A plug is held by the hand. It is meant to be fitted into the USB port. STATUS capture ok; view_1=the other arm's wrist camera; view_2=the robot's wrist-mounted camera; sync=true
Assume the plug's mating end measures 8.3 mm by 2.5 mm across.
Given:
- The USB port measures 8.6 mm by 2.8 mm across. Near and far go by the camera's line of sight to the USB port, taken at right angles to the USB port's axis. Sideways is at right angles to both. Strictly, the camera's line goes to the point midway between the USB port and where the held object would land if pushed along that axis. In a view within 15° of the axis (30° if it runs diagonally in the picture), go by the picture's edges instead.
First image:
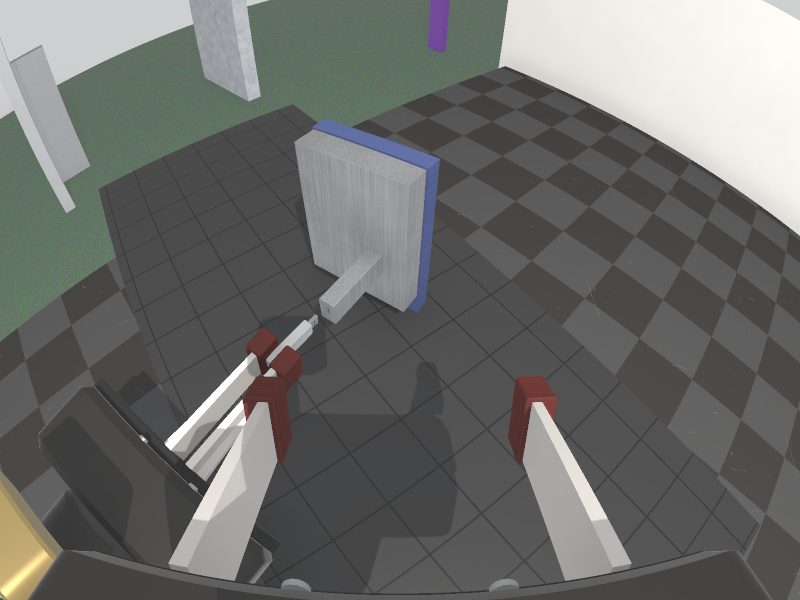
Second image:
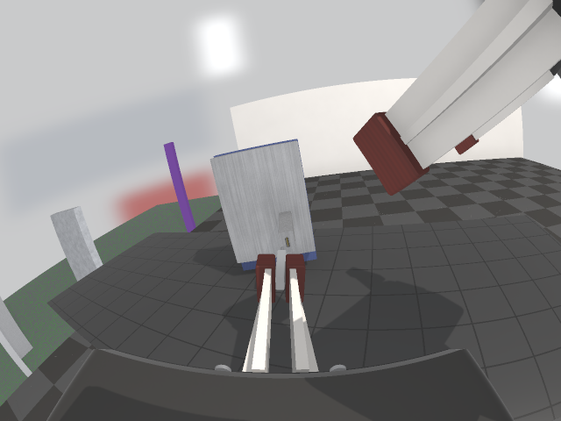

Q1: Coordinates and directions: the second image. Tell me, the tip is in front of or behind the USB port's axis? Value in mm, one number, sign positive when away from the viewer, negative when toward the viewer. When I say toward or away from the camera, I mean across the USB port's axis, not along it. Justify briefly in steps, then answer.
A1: The second image: tip at (282, 251), USB port at (287, 242)
The first image: tip at (316, 318), USB port at (327, 311)
Let g be the gap along the axis, d the offset away from the second image's camera, and s the offset to the right in the second image
s ≈ -3.8 mm
In the second image it looks 6.5 mm out along the axis: 0.43 g + 0.9 d + 0.02 s = 6.5
In the first image it looks 7.0 mm out along the axis: 0.91 g + 0.39 d - 0.14 s = 7.0
Solving: g = 5.0 mm, d = 4.9 mm
=> 4.9
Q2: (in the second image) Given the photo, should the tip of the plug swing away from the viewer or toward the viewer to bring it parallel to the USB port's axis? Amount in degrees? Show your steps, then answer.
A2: Tip at (282, 251)
30 mm back along its center line: (280, 274)
If it were straight, that would be at (282, 274)
The difference has a component of 0.8 px away from the viewer
At about 1.37 px/mm, that's 0.8 / 1.37 = 0.6 mm
Its tail end leans asin(0.6 / 30) = 1° that way, so its tip points toward the viewer
=> 1 degree away
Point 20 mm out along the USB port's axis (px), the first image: (304, 335)
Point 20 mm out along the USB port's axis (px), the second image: (288, 255)
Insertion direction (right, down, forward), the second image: [0.01, -0.31, 0.95]
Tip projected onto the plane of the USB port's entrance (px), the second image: (282, 248)
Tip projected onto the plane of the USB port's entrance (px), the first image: (322, 312)
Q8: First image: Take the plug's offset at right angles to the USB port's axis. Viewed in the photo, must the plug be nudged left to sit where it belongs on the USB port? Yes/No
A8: No
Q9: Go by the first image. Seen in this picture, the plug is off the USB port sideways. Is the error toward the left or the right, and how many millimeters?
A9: Toward the left, 1.9 mm
